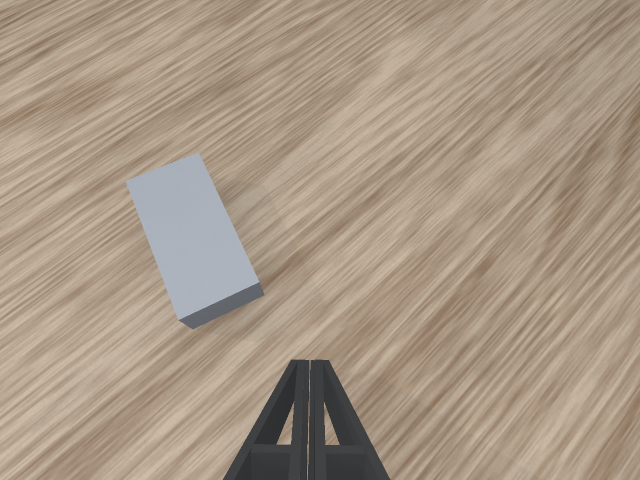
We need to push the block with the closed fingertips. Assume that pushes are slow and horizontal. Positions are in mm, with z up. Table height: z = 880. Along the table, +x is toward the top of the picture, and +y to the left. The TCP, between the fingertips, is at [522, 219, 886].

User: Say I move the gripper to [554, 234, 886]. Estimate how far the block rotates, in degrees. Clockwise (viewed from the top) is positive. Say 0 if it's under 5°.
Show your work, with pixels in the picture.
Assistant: The push goes from [309, 375] to [255, 257].
In the picture, it goes mostly up.
The center of mass is at [195, 238].
The push's line passes right of the center of mass.
Pushing up, right of the center of mass, turns it counterclockwise.
Answer: -15

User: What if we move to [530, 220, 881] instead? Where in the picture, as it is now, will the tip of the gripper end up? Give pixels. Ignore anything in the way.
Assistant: [306, 346]

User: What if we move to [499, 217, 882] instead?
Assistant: [315, 479]
